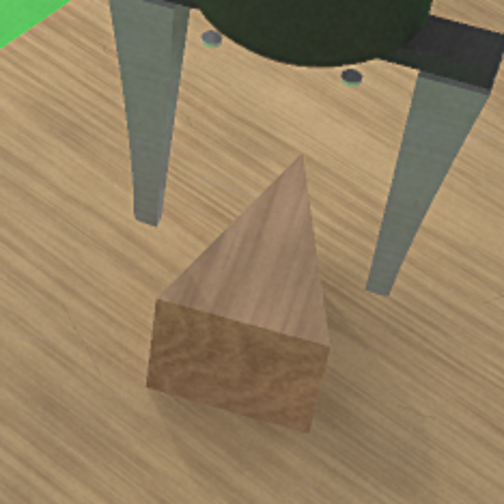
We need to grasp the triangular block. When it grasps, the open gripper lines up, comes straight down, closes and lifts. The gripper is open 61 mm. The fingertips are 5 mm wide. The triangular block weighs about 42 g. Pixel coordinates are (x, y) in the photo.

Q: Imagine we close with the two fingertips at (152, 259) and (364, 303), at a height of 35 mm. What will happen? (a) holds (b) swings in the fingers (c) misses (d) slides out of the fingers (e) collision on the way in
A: a
